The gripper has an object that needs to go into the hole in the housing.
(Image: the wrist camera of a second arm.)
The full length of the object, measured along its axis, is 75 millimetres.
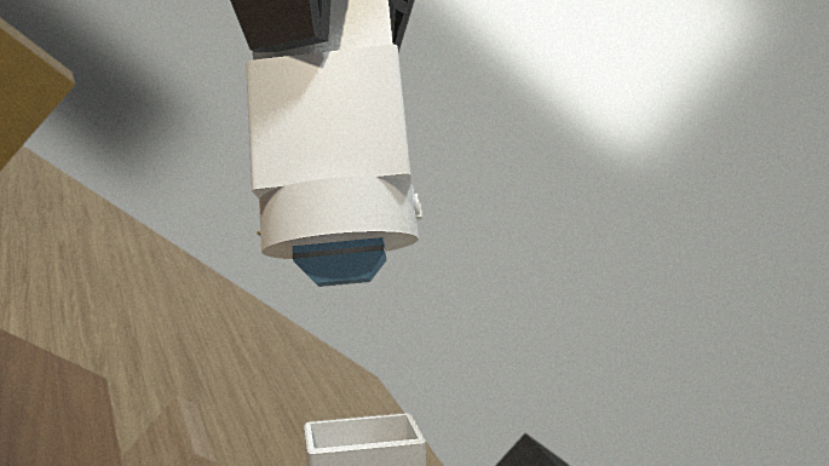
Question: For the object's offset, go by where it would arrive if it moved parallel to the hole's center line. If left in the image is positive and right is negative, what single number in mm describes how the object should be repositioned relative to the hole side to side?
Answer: -2.9 mm
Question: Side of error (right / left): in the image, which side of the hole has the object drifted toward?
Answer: Left
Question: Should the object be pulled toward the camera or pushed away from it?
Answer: pulled
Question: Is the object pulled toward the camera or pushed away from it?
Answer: pushed
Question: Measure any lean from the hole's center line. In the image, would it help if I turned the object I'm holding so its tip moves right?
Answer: No
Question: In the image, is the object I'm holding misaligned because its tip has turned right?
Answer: Yes
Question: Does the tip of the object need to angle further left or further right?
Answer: Further left
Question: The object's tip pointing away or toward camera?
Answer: toward
